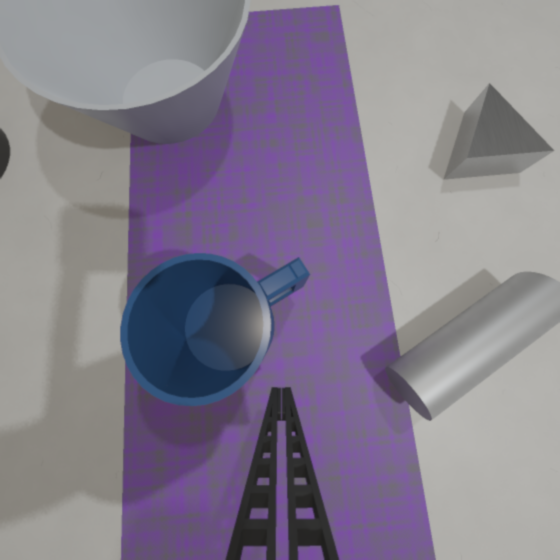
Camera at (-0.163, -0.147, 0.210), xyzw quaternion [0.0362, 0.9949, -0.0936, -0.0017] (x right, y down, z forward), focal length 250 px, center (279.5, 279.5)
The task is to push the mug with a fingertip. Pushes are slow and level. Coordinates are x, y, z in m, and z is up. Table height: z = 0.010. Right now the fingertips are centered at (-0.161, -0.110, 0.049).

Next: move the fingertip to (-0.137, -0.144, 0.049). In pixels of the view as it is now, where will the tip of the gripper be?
(239, 335)

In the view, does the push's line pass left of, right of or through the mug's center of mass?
Through it

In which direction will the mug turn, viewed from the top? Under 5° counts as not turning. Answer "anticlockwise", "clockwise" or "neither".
neither

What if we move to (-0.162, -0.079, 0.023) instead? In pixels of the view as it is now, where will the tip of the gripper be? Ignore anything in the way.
(285, 429)

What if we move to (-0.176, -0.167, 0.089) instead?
(302, 284)

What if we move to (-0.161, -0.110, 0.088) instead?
(281, 412)

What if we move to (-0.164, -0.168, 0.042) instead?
(280, 295)

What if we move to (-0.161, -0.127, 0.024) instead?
(279, 356)
